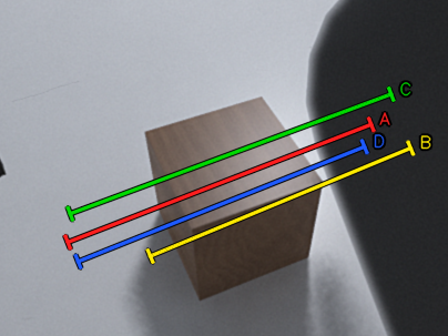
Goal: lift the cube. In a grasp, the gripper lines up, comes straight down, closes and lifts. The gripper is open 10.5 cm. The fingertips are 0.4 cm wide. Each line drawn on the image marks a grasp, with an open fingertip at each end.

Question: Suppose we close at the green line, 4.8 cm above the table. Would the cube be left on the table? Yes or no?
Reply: Yes
